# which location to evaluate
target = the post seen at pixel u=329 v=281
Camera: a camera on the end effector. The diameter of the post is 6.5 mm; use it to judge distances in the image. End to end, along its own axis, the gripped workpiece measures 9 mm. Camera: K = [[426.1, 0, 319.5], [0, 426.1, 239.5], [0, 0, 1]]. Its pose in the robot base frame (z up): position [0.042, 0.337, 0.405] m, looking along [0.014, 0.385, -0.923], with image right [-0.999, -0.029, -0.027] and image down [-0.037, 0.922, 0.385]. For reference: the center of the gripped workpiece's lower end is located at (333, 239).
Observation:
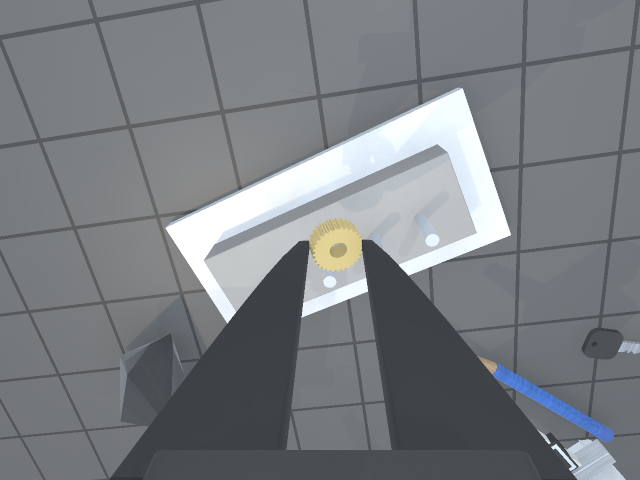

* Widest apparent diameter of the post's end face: 13 px
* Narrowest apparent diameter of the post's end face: 11 px
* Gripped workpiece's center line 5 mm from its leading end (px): (336, 245)
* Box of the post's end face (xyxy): [323, 276, 336, 287]
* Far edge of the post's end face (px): (329, 287)
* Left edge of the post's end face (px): (323, 281)
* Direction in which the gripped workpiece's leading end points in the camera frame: [-0.23, -0.53, 0.82]
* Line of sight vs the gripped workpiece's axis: 36°
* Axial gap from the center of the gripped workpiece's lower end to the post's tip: 5.0 mm
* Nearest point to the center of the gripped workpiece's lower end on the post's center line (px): (329, 286)
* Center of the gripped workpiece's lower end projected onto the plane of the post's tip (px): (333, 235)

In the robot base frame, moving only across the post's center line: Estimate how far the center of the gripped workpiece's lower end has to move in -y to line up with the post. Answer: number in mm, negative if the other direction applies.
-24.9

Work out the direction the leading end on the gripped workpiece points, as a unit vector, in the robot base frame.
[0.26, -0.17, -0.95]

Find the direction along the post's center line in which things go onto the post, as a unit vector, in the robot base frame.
[0.00, 0.00, -1.00]

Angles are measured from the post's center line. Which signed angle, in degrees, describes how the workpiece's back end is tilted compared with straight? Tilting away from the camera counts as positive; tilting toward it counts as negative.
+11°

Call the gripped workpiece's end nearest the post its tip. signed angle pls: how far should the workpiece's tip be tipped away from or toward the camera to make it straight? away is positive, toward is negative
+11°

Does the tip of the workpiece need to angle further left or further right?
Further right

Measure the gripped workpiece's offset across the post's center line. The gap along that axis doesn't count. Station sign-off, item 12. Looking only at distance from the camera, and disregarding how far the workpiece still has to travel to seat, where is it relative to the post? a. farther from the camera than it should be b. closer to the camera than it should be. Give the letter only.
b

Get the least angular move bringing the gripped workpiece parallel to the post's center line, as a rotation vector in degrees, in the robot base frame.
[10, 15, 0]
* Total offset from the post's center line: 24.9 mm
